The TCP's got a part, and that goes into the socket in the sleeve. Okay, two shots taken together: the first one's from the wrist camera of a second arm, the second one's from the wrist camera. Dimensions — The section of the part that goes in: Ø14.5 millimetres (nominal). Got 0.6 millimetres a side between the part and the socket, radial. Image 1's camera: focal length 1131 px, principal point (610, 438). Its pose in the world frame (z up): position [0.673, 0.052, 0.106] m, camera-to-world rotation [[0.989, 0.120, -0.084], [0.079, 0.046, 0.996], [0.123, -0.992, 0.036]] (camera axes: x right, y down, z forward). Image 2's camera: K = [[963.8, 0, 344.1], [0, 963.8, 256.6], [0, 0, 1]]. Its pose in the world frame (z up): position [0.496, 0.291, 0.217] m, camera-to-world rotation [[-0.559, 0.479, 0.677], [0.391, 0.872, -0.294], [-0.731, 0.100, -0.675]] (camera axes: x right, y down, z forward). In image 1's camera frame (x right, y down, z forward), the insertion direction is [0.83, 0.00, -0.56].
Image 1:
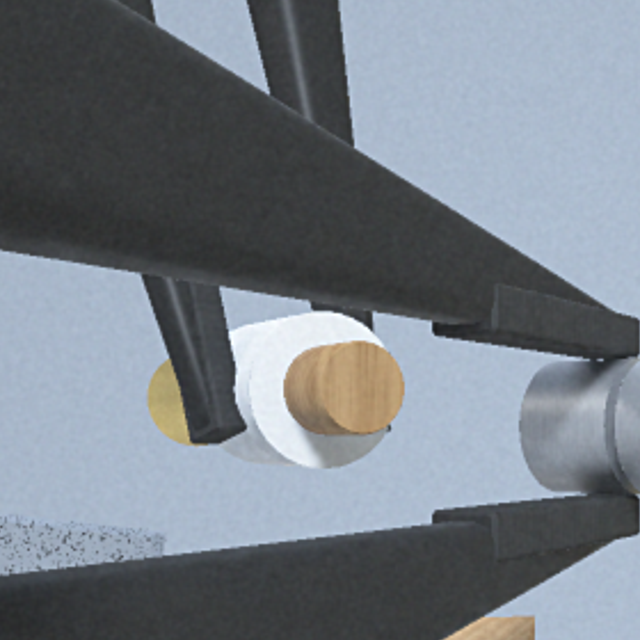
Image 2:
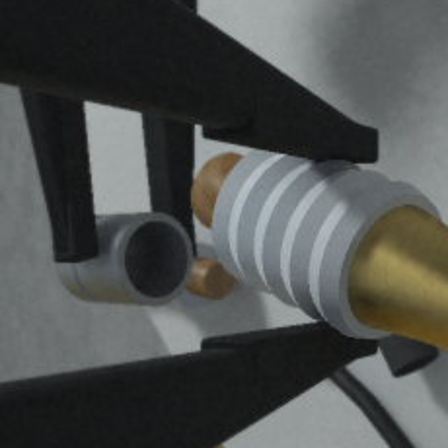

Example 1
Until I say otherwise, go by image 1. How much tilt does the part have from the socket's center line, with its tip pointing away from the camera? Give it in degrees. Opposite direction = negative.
-18
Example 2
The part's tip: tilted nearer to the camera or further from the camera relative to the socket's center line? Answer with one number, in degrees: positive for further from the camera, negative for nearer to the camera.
-18
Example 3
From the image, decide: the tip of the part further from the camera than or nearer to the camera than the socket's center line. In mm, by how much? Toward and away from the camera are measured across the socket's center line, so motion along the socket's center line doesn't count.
12.4 mm nearer
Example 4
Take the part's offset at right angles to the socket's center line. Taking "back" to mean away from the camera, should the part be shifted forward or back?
back
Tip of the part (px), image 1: (363, 387)
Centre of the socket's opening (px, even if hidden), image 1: (558, 426)
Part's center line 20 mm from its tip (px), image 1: (310, 391)
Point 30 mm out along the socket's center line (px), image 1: (410, 428)
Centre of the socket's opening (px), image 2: (157, 259)
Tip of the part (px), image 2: (222, 190)
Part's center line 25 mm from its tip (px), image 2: (315, 232)
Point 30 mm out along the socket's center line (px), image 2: (256, 260)
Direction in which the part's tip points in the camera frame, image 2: [-0.69, -0.32, 0.65]
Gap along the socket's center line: 27.5 mm
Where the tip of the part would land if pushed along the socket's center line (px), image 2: (132, 196)
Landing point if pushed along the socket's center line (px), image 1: (503, 382)
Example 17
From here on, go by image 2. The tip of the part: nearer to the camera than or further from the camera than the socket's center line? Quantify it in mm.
5.5 mm nearer
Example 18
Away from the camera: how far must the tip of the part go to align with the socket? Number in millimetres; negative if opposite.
5.5
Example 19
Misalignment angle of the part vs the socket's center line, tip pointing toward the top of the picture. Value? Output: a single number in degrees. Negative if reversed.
18
